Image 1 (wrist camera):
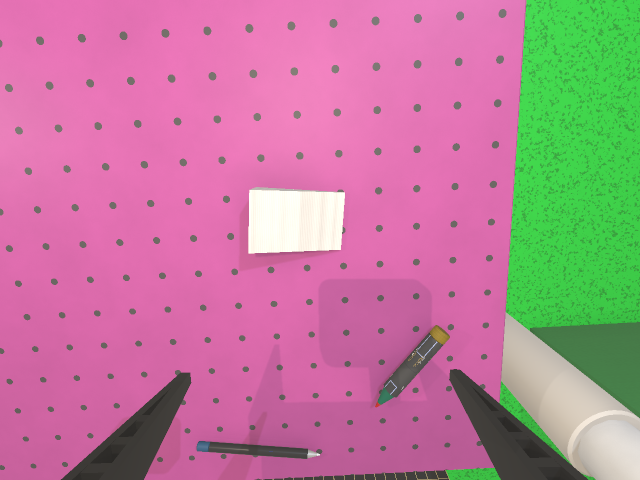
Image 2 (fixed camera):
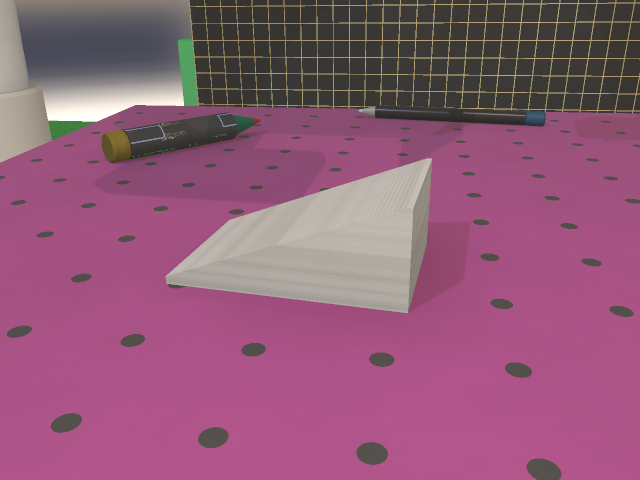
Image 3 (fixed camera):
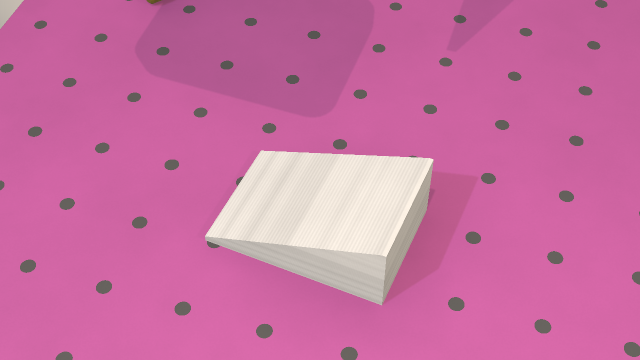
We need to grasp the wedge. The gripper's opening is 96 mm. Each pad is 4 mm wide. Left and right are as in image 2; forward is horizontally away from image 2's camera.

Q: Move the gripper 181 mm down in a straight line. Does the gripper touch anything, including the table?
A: No.
